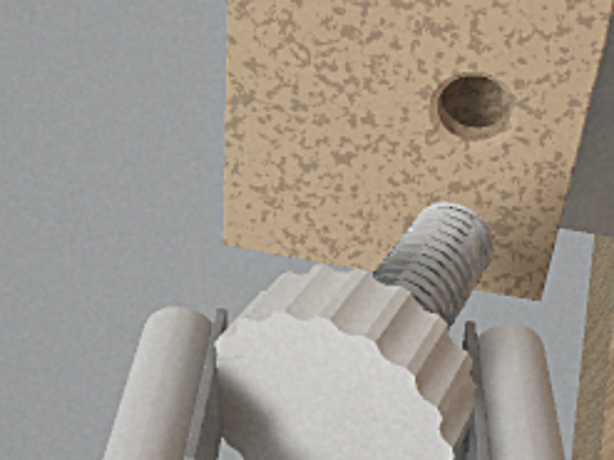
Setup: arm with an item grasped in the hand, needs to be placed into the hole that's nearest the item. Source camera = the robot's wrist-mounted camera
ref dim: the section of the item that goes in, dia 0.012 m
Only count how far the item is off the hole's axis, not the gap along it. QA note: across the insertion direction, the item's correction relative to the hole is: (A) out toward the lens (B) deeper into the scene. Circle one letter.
B

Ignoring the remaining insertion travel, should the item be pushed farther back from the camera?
Yes.

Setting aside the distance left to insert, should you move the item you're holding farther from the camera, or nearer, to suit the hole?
Farther

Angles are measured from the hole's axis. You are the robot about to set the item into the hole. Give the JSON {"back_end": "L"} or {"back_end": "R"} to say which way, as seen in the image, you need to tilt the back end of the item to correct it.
{"back_end": "R"}

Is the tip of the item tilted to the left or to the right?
The tip is tilted to the right.
